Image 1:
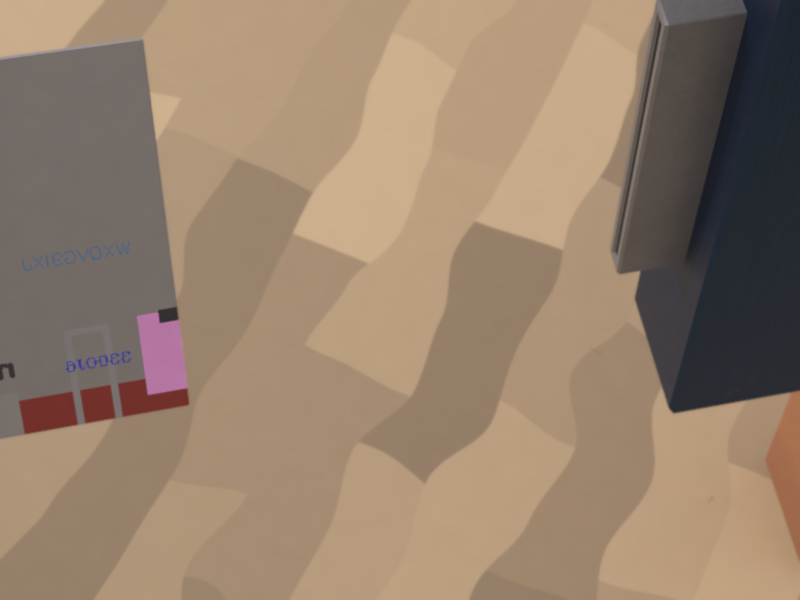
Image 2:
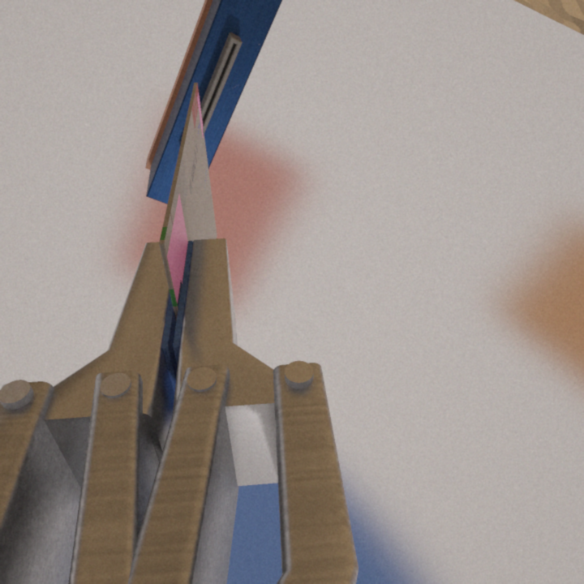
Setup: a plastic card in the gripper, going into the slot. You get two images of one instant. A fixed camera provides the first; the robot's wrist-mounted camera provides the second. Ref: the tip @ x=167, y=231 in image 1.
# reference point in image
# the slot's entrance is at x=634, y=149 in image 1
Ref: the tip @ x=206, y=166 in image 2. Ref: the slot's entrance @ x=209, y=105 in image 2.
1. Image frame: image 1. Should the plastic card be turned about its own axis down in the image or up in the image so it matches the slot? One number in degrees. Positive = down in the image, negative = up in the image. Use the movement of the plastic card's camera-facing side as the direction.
29
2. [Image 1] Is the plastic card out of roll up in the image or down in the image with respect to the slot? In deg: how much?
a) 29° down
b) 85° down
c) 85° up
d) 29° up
d
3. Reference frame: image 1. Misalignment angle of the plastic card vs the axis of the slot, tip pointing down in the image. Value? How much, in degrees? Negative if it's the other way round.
0
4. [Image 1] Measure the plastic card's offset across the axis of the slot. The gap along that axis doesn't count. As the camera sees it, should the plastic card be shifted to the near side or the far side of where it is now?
the far side
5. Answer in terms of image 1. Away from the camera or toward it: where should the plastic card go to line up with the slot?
Away from it
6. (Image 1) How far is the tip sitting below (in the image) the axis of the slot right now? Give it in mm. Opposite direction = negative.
0.6
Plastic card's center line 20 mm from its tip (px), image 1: x=13, y=256
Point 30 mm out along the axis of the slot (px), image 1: x=418, y=185
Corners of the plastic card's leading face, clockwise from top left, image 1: x=143, y=47, x=144, y=50, x=188, y=396, x=187, y=393
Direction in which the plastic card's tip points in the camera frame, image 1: [0.97, -0.17, 0.19]
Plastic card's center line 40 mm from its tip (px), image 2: x=199, y=231
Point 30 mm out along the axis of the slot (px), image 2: x=212, y=128
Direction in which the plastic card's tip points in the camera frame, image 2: [-0.08, -0.64, 0.77]
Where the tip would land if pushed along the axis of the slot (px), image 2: x=203, y=107
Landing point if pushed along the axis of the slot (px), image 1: x=640, y=153
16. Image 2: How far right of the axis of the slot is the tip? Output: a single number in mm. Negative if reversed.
-3.0
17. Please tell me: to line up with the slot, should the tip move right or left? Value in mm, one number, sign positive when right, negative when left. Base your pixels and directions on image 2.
3.0
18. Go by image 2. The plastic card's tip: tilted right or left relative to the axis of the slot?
Right
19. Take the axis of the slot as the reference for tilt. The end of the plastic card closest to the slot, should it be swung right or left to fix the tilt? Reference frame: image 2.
It should be swung left.
